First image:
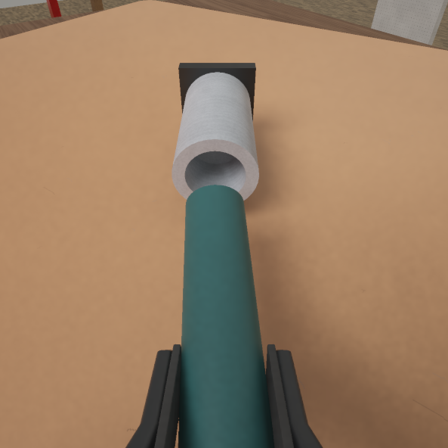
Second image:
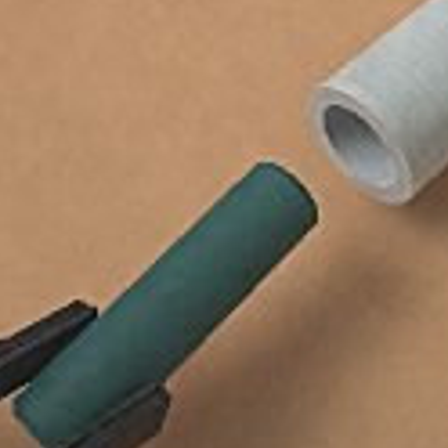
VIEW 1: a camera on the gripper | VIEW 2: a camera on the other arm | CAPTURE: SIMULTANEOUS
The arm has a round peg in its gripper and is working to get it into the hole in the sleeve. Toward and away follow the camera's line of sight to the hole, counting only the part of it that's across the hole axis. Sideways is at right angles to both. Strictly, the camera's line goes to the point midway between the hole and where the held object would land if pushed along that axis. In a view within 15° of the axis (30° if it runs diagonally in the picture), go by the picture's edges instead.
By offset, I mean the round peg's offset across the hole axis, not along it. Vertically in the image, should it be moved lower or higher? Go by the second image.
Lower
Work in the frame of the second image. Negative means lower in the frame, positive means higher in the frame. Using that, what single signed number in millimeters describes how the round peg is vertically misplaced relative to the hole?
+2.4 mm
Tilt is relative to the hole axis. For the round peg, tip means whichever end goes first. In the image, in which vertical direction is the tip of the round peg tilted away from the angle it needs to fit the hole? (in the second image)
Up
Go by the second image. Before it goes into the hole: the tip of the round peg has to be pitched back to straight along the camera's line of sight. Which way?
Away from the lens
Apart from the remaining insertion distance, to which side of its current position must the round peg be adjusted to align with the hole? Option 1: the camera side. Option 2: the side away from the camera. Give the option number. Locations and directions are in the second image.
2
